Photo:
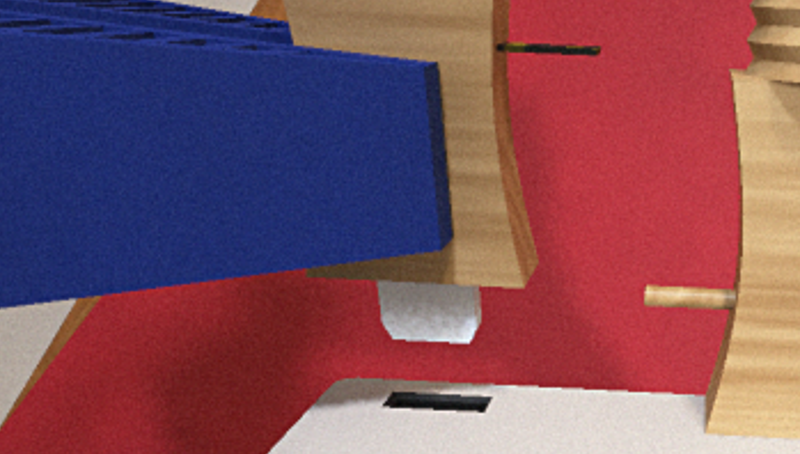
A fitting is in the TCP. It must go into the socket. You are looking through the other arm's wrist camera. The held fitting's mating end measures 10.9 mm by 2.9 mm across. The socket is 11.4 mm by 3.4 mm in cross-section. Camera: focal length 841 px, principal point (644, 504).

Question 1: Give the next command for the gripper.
It's lined up and straight, so push it straight in.
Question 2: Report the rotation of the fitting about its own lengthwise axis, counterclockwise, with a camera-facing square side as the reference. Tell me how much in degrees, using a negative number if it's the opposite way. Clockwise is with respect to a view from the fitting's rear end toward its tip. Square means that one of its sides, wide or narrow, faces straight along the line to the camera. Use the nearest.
-17
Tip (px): (434, 337)
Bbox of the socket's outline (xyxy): [387, 393, 486, 410]
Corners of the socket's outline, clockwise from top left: (396, 393), (486, 398), (480, 410), (387, 405)
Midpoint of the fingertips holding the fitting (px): (457, 147)
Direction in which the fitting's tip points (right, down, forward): [-0.04, 0.85, 0.52]
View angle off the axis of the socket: 66 degrees
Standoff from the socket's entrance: 8 mm
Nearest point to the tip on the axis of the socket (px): (431, 337)
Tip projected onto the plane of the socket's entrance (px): (440, 401)
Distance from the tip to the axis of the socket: 0 mm
